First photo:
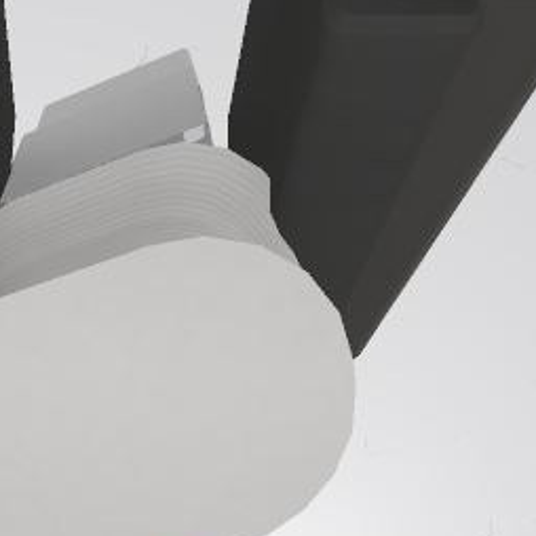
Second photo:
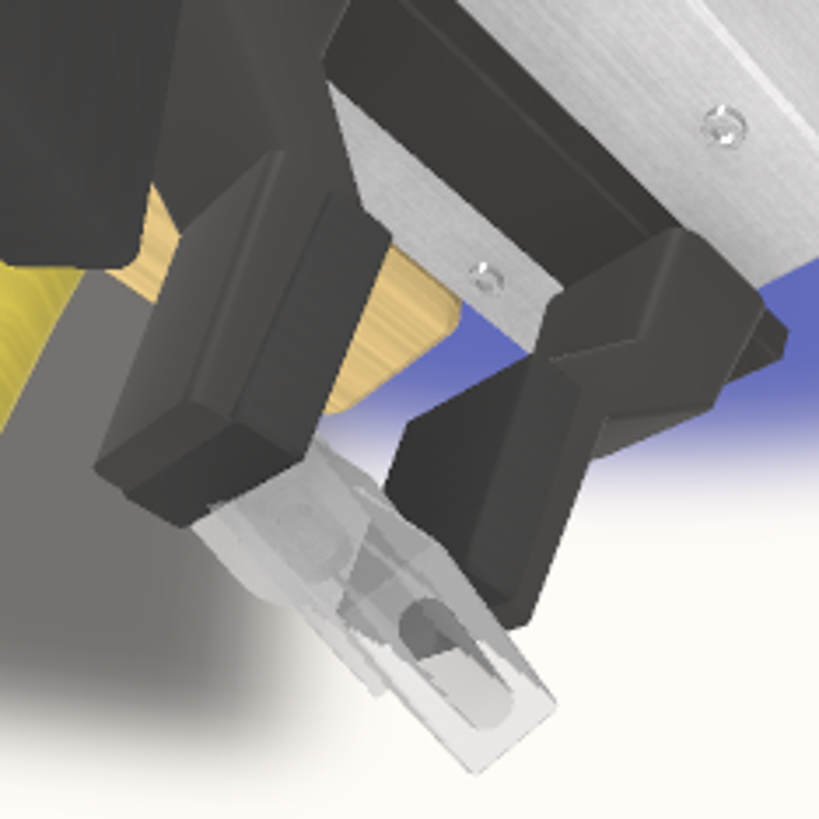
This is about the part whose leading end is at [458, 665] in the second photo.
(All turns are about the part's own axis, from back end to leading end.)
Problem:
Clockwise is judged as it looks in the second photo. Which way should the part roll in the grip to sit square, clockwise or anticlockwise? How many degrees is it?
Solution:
Anticlockwise, 19 degrees
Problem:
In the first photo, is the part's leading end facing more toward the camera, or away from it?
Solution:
Away
